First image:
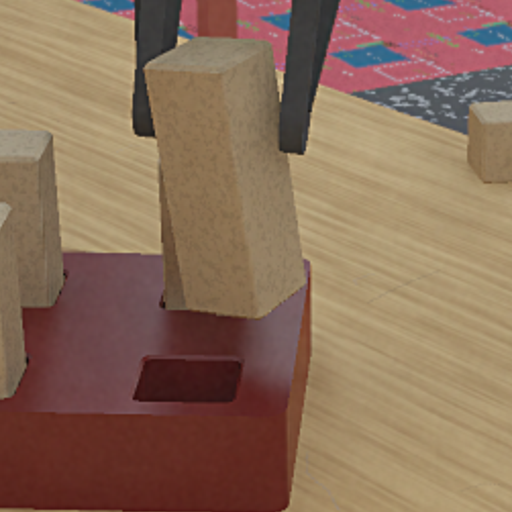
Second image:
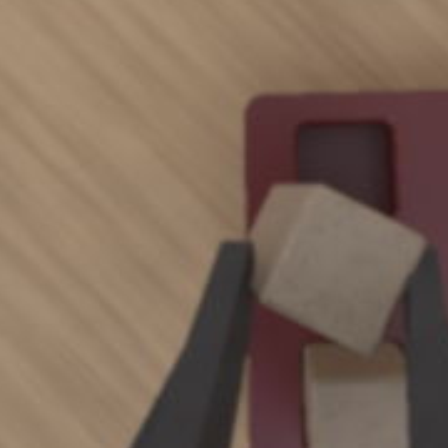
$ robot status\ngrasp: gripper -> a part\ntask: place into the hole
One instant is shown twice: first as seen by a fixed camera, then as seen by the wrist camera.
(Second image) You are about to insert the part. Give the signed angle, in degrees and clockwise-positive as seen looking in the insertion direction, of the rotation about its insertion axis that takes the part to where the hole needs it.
-28°

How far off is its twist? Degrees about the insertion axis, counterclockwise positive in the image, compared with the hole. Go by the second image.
-28

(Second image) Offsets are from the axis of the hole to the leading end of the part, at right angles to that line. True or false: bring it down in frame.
False

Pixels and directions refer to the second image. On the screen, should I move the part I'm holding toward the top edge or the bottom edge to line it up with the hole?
top

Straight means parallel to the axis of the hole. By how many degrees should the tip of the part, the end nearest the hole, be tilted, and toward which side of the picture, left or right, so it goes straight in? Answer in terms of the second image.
7° to the right

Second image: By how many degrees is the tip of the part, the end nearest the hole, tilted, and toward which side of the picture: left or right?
7° to the left

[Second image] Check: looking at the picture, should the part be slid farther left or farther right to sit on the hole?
Farther right

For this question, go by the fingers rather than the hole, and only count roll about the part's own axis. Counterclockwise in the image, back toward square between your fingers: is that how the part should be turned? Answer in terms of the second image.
Yes

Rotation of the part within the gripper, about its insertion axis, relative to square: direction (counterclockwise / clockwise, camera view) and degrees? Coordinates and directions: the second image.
clockwise, 25°

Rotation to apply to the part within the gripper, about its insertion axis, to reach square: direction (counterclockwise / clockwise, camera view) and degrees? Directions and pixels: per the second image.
counterclockwise, 25°
